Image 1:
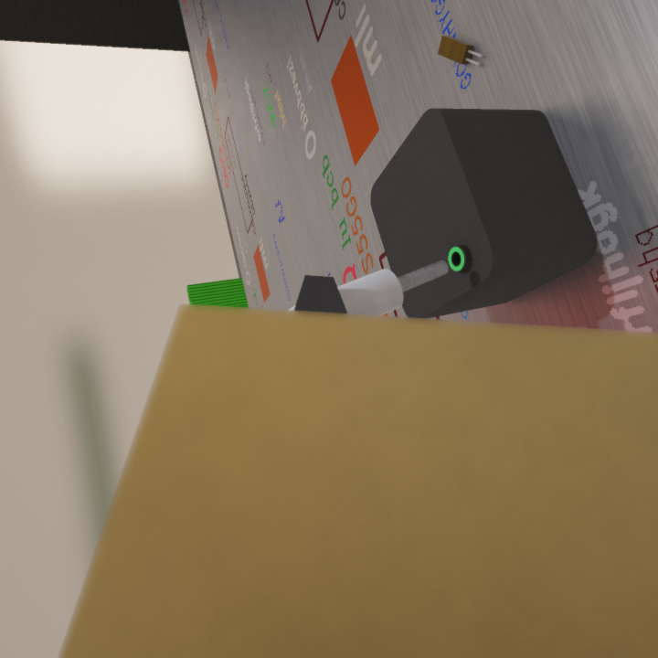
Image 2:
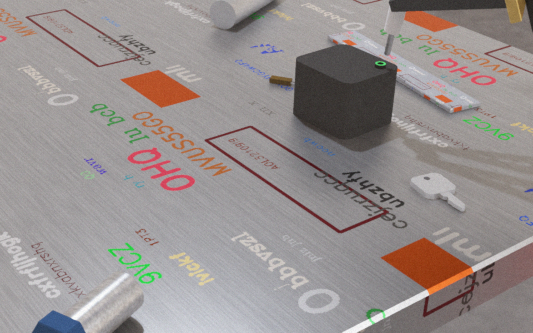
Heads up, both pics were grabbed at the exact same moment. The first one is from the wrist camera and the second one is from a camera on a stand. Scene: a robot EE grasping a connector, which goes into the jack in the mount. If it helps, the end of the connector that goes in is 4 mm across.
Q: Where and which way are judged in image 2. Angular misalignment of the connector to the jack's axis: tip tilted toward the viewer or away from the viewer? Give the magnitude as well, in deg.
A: away, 10 deg
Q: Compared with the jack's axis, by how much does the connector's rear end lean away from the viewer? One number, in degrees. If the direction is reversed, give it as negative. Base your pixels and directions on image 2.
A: -10
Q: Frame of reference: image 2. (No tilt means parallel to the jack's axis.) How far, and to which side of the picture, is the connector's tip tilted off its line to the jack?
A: 6° to the left
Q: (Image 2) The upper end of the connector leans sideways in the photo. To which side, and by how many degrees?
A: Right, 6°
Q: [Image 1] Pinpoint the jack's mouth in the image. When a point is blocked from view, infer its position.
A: (456, 259)
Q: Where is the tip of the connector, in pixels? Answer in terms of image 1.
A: (444, 266)
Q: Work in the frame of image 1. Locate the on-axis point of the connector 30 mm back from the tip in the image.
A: (350, 305)
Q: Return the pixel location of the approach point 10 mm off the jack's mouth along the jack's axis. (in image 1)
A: (426, 263)
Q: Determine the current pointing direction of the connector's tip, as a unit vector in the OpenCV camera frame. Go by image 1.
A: [0.86, -0.36, 0.35]
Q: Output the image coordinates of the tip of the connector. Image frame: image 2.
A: (386, 54)
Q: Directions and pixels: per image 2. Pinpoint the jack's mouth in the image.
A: (380, 63)
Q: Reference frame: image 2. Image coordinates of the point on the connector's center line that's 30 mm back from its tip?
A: (396, 14)
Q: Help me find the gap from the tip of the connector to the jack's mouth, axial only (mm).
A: 6.5 mm
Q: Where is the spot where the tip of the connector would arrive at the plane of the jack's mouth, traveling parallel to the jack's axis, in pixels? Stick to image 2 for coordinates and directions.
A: (385, 63)
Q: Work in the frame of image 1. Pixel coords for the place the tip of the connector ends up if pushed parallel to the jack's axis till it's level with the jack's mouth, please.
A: (464, 263)
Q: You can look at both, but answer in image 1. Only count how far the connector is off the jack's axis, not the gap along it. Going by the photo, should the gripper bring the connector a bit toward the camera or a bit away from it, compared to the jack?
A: A bit away from the camera, 3.1 mm.
